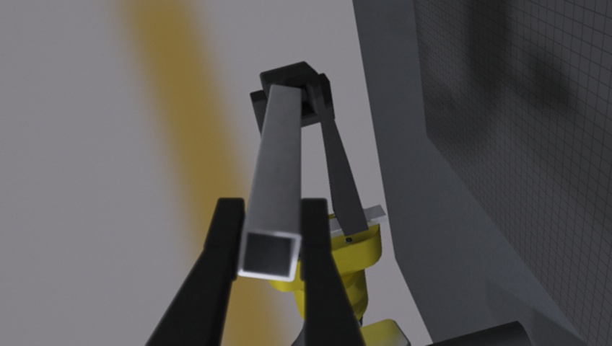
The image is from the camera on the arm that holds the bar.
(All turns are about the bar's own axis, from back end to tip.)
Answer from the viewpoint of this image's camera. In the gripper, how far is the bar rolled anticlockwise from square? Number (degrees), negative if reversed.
-8.5
